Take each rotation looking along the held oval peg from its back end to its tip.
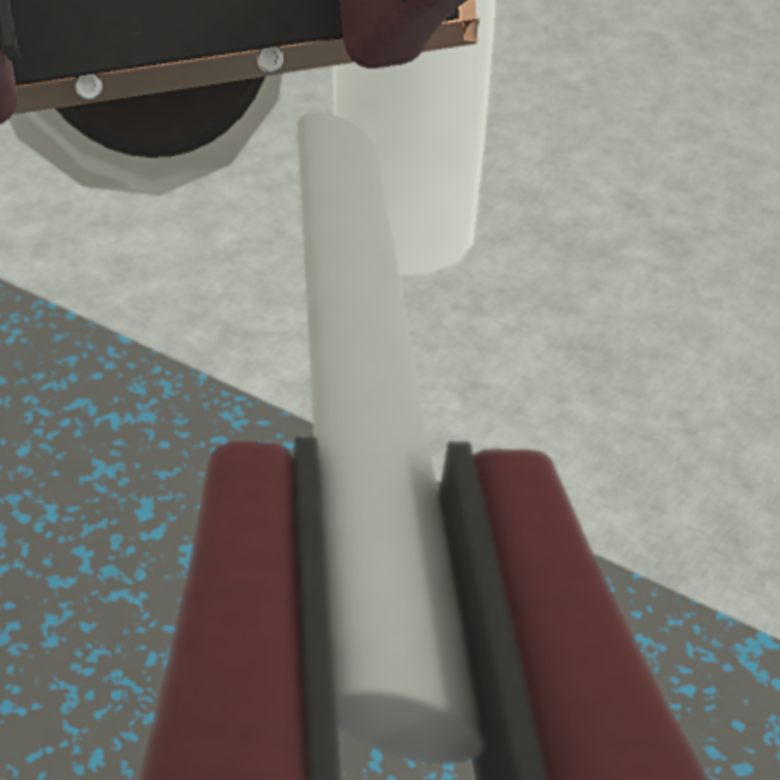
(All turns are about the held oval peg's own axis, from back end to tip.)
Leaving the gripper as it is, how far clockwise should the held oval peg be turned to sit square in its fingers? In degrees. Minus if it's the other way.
-26
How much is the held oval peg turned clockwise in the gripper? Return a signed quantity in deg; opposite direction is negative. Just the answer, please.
26
